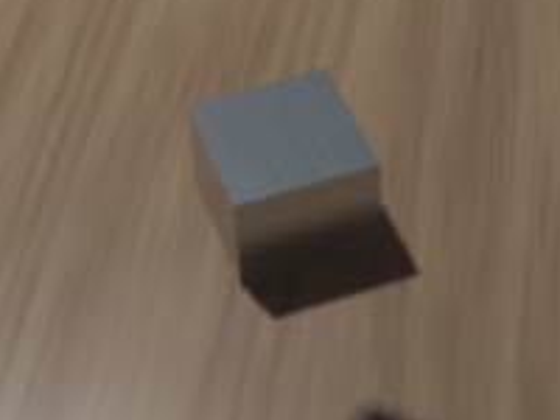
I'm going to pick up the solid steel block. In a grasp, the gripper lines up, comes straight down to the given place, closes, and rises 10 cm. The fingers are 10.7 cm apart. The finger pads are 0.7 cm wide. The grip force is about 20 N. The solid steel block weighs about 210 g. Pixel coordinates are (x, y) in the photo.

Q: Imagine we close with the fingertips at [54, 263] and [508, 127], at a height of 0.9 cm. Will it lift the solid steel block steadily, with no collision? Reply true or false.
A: true
